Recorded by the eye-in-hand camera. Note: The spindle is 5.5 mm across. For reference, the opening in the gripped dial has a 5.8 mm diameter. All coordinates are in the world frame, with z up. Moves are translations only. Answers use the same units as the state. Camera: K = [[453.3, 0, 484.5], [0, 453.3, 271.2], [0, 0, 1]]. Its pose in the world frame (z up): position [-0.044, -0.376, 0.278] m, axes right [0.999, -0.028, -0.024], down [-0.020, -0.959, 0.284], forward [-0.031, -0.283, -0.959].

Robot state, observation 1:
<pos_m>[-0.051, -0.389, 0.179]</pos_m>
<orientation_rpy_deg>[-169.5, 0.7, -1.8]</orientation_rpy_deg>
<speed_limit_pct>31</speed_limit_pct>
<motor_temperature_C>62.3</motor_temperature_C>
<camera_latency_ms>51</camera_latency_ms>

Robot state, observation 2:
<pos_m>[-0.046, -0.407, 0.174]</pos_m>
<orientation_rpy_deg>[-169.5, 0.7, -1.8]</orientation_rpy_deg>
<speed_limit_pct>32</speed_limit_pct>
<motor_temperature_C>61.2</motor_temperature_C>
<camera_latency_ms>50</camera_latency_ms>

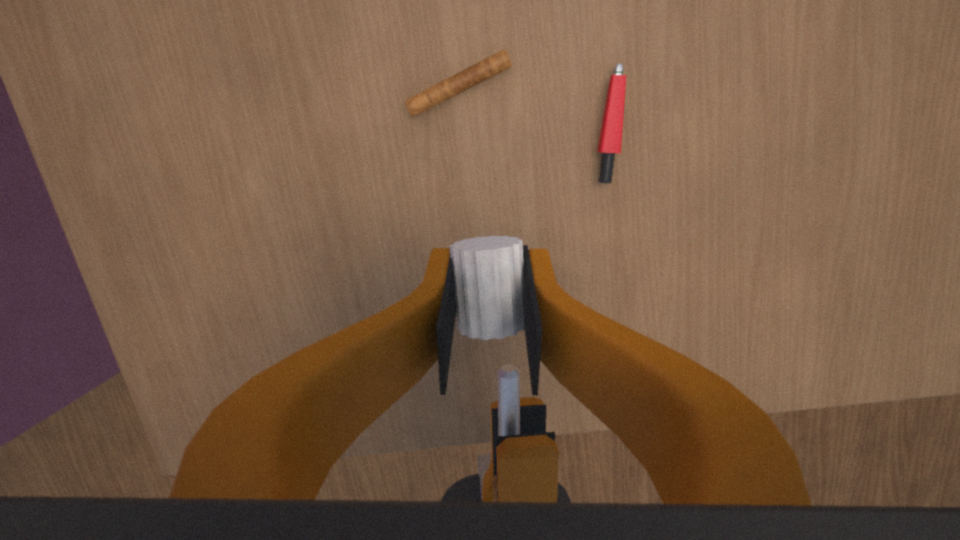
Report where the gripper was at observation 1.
[-0.051, -0.389, 0.179]
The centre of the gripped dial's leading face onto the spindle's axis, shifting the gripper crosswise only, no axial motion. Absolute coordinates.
[-0.042, -0.407, 0.174]
